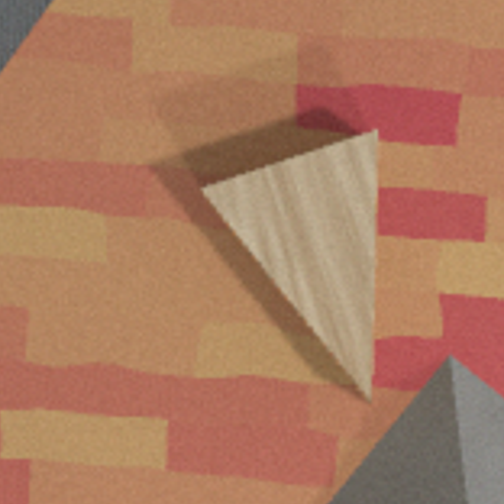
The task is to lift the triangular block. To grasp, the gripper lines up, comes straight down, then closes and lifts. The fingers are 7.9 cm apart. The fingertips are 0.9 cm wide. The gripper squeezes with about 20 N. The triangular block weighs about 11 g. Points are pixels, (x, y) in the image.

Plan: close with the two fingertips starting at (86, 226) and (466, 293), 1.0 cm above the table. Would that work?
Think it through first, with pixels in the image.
Way in: clear.
The fingers overlap it by 0.9 cm from their tips.
Width at the pads: 2.7 cm
Once gripped, the pads press on it about 20° from head-on.
Weight: about 11 g
Center of mass: (317, 245), 0.5 cm horizontally from the middle of where it's gripped
The pads can hold that.
Answer: Yes.
